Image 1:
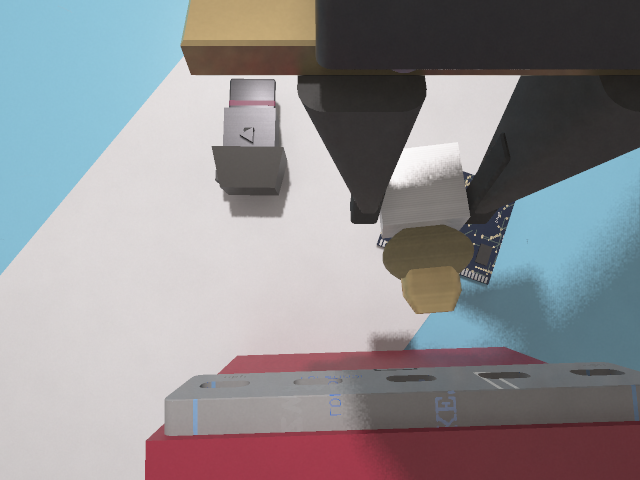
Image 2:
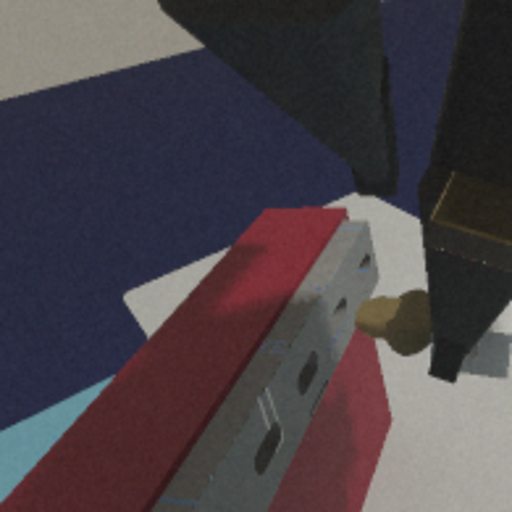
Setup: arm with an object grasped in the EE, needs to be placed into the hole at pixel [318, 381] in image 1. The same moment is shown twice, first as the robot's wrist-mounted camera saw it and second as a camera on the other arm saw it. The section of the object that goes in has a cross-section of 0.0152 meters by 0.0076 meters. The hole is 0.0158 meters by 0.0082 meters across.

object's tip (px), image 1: (434, 312)
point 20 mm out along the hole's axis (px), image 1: (316, 318)
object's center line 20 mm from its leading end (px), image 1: (424, 238)
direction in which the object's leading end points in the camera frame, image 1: [0.07, 0.97, -0.24]
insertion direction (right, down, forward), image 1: [0.03, 1.00, -0.09]
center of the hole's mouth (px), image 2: (339, 315)
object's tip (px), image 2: (359, 314)
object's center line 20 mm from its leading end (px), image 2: (427, 322)
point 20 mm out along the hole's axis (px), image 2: (392, 316)
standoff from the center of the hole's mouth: 23 mm
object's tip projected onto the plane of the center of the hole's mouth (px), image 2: (287, 311)
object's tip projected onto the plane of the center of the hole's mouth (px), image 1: (439, 402)

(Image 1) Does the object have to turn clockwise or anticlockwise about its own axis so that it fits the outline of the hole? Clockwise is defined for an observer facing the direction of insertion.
anticlockwise

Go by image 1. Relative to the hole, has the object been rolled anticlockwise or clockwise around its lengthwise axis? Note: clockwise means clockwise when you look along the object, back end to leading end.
clockwise

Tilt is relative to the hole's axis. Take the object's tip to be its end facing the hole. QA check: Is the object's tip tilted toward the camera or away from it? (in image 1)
The tip is tilted 8.2° toward the camera.

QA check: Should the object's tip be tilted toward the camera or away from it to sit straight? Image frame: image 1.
The tip should be tilted 8.2° away from the camera.

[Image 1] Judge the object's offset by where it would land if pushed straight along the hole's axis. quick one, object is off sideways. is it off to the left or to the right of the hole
to the right

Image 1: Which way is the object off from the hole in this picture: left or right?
right

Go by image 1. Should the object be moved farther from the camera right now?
Yes

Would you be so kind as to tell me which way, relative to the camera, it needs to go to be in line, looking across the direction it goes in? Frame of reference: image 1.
Away from the camera

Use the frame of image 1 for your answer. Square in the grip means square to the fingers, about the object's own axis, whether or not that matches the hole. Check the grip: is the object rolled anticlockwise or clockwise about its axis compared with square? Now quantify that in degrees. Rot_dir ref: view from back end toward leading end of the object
7.3° clockwise

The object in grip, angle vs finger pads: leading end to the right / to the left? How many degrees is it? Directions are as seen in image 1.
4.1° right

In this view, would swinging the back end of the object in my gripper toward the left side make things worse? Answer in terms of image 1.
Yes

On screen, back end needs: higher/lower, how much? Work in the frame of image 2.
Higher, 5.2°
